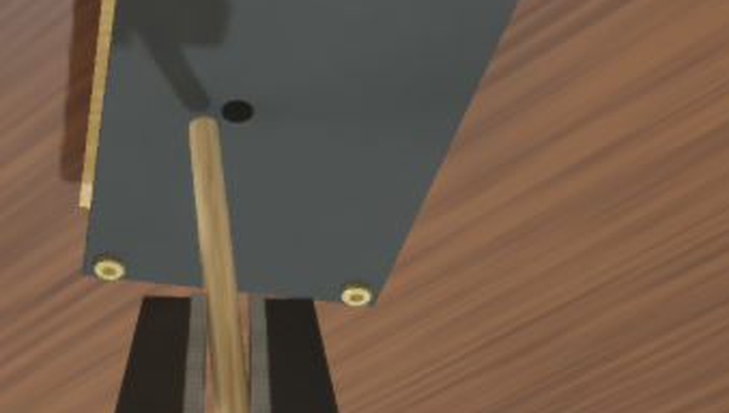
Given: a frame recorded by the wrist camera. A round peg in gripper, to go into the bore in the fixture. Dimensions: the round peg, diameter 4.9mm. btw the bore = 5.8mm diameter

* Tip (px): [203, 126]
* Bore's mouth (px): [237, 111]
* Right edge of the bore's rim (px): [253, 111]
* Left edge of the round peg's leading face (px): [188, 127]
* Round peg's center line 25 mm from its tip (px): [215, 245]
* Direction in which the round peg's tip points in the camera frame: [-0.09, -0.70, 0.71]
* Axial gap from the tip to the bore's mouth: 4 mm
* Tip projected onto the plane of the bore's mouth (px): [203, 110]
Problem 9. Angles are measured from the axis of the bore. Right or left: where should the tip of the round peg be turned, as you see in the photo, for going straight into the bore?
right
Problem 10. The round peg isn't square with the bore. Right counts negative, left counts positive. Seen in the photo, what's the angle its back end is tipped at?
-6°
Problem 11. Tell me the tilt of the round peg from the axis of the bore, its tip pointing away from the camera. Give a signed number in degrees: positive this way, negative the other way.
-1
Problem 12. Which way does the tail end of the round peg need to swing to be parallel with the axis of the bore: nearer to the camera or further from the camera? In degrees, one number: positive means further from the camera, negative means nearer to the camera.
-1
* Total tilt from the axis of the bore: 6 deg
